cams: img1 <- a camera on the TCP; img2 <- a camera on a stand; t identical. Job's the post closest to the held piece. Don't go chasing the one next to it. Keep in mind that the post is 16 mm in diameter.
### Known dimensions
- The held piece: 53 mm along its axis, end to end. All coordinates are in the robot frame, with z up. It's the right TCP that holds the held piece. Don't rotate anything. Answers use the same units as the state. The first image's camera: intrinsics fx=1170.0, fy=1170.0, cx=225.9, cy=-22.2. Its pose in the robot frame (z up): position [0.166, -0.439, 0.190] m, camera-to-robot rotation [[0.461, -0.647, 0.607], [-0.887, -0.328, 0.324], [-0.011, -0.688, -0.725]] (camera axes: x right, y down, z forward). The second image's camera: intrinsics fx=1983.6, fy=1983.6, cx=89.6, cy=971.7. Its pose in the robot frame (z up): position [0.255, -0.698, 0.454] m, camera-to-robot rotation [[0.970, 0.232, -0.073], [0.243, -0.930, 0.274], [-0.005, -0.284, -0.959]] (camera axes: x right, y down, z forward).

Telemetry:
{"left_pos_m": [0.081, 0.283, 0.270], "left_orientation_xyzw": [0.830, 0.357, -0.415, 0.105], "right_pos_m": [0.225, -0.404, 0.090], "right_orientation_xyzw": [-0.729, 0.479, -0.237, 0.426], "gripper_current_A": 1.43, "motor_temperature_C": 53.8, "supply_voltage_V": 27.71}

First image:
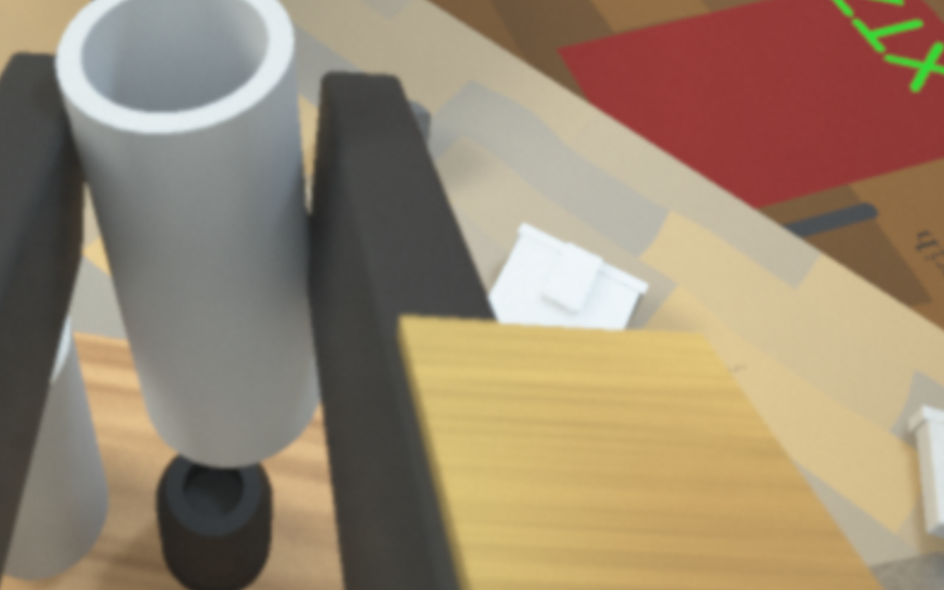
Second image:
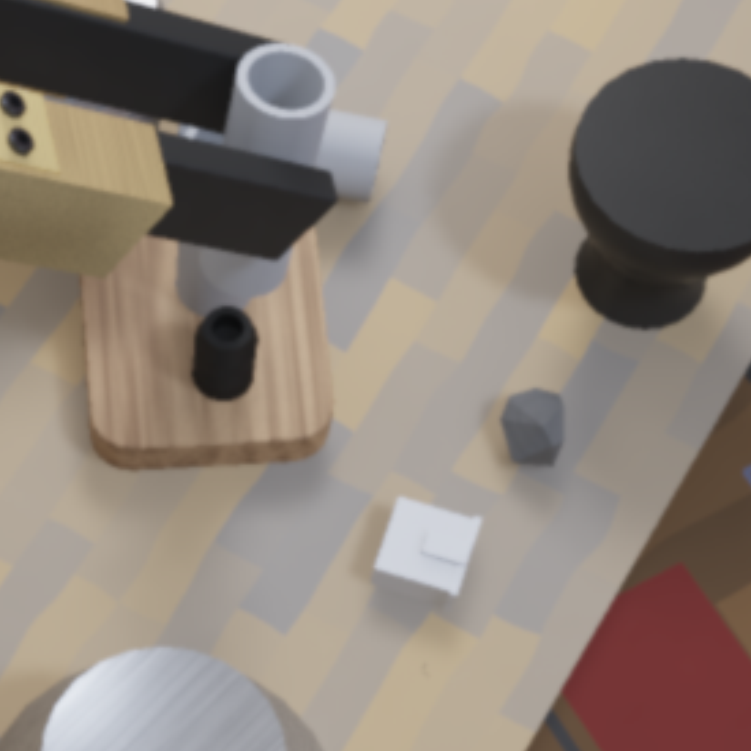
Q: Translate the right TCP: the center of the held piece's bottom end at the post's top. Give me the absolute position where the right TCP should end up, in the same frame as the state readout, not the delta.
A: [0.223, -0.402, 0.062]

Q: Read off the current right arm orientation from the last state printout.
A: [-0.729, 0.479, -0.237, 0.426]
